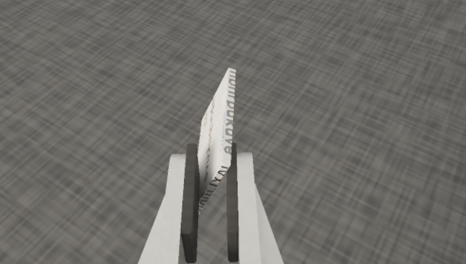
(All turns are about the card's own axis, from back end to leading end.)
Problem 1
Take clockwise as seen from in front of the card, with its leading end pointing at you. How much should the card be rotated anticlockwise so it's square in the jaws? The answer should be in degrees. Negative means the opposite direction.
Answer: -21
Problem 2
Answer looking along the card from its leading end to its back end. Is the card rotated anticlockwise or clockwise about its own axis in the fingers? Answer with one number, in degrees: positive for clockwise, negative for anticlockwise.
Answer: -21
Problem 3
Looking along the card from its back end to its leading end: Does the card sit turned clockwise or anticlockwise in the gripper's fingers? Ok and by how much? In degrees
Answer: Clockwise, 21 deg
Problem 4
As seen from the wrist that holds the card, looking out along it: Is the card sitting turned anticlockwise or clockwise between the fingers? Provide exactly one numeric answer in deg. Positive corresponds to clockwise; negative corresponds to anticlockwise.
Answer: 21
